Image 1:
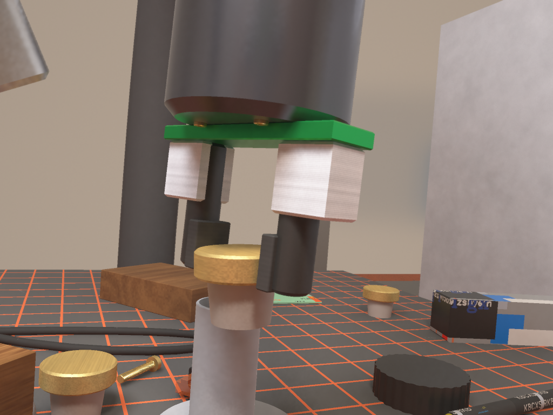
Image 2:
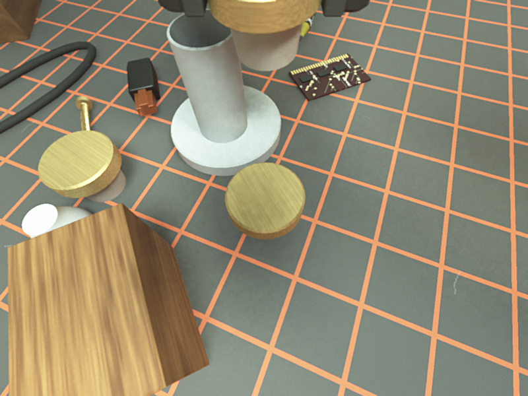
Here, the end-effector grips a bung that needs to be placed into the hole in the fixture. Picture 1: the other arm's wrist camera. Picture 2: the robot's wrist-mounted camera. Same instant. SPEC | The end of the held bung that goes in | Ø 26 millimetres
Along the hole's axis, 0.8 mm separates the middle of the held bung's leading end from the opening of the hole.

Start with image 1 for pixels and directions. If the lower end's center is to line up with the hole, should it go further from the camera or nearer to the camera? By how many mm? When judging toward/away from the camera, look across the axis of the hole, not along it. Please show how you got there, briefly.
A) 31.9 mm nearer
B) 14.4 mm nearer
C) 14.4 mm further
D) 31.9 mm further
Image 1: lower end at (241, 321), hole at (229, 303)
Image 2: lower end at (267, 50), hole at (201, 27)
Let g be the gap along the axis, d the offset away from image 1's camera, and s the offset to the right in image 1
s ≈ 5.4 mm
In image 1 it looks -6.6 mm out along the axis: 0.97 g + 0.23 d = -6.6
In image 2 it looks 22.6 mm across the axis (right is positive): -0.57 d + 0.82 s = 22.6
Solving: g = 0.8 mm, d = -31.9 mm
Answer: D

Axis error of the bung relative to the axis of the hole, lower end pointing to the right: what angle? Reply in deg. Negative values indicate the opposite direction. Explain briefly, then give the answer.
Lower end at (241, 321)
20 mm back along its center line: (241, 269)
If it were straight, that would be at (244, 269)
The difference has a component of 2.7 px to the left
At about 2.61 px/mm, that's 2.7 / 2.61 = 1.0 mm
Its top leans asin(1.0 / 20) = 3° that way, so its lower end points to the right
Answer: 3

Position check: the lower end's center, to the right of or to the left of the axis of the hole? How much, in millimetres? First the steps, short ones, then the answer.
Lower end at (241, 321), hole at (229, 303)
Gap along the axis ≈ 0.8 mm
Pushed straight in, it lands at (240, 323)
Its miss has a component of 13.0 px to the right
Scale that way ≈ 2.4 px/mm
Offset = 13.0 / 2.4 = 5.4 mm
Answer: 5.4 mm right

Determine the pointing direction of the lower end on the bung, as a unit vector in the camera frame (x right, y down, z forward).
[-0.02, 1.00, 0.05]

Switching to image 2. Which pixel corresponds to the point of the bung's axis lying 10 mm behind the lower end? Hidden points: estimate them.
(265, 23)

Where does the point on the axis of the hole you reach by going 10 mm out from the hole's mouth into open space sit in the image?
(195, 0)

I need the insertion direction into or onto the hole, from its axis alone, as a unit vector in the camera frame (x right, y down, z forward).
[0.03, 0.46, 0.89]

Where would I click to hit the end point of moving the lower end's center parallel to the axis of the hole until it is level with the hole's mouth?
(267, 51)

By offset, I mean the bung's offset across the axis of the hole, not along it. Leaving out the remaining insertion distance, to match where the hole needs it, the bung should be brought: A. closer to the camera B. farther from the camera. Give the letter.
B
